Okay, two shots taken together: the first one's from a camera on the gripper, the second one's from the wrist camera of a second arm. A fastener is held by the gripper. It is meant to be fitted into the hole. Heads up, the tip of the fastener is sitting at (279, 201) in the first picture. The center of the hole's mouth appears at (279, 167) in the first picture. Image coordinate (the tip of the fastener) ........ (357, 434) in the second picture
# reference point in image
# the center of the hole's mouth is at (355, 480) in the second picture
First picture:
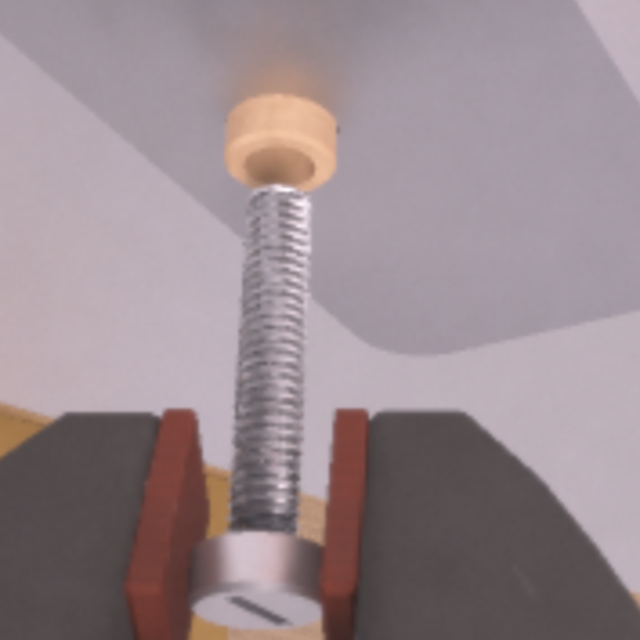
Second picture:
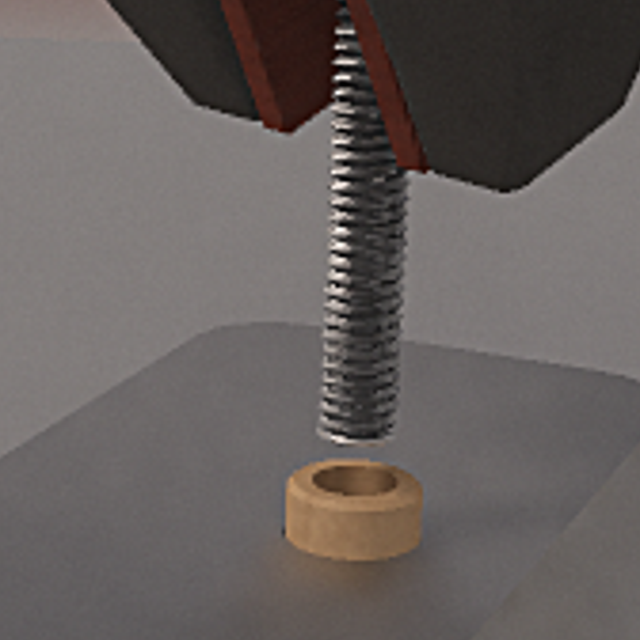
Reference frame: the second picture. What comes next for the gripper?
It's lined up and straight, so push it straight in.
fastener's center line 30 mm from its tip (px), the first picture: (260, 584)
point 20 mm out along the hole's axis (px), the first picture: (266, 406)
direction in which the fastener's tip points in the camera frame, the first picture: [-0.01, -0.90, 0.44]
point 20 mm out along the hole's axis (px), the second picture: (371, 167)
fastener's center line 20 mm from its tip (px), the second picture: (372, 117)
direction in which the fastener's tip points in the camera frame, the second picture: [-0.04, 0.95, 0.30]
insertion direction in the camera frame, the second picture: [-0.05, 0.95, 0.31]
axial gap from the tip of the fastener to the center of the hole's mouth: 3.0 mm
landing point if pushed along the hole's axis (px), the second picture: (354, 480)
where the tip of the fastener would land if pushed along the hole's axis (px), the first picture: (281, 167)
